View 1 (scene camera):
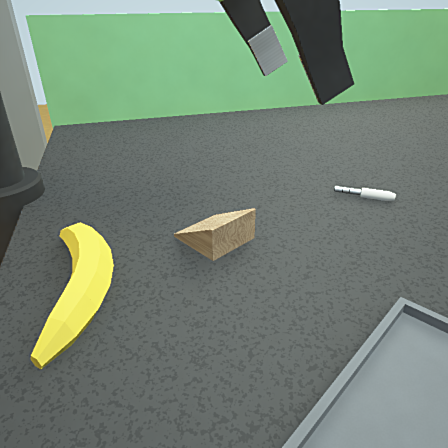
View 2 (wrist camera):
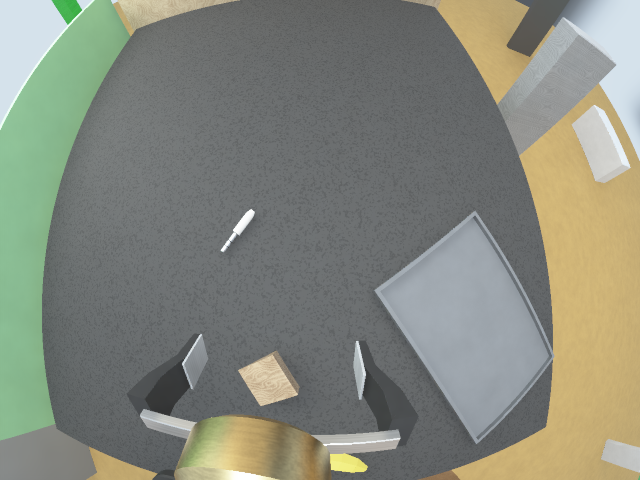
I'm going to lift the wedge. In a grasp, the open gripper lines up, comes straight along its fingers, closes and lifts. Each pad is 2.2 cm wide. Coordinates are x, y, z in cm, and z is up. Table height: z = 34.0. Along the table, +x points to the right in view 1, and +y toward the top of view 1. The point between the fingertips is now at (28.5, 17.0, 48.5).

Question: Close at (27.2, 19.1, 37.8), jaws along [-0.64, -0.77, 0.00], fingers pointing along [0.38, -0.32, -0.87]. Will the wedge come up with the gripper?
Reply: No.
